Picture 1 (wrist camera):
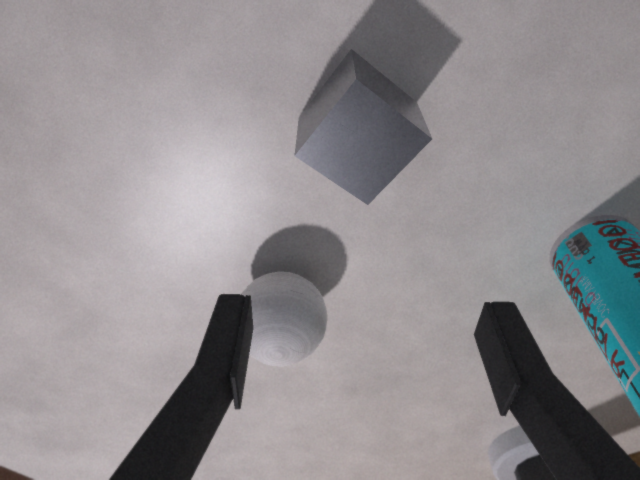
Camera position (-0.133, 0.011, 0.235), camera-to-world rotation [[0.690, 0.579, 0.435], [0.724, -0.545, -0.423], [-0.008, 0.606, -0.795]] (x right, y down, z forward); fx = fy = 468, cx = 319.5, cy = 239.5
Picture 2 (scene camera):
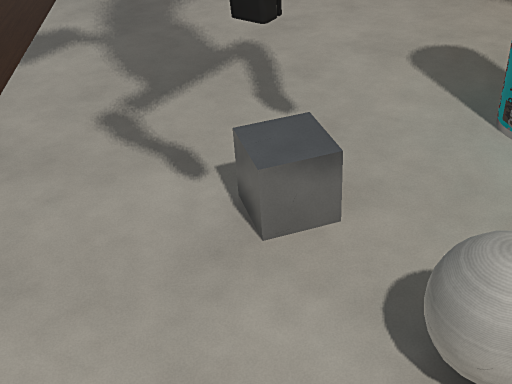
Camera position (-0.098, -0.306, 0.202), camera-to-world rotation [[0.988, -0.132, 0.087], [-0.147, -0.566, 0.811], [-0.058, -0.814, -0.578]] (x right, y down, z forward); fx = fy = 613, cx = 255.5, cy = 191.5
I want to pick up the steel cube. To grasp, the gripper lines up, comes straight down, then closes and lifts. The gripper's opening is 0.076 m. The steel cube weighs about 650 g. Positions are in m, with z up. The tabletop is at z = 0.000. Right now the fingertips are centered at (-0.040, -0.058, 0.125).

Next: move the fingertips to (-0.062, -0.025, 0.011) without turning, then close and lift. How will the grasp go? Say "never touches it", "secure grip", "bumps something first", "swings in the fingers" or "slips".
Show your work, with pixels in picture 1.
Open fingertips: (292, 80) and (450, 85)
Their height above the table: 0.011 m
Way in: clear.
The fingers overlap it by 0.033 m from their tips.
They meet a corner or a slope.
That's too steep for friction to hold.
Answer: slips
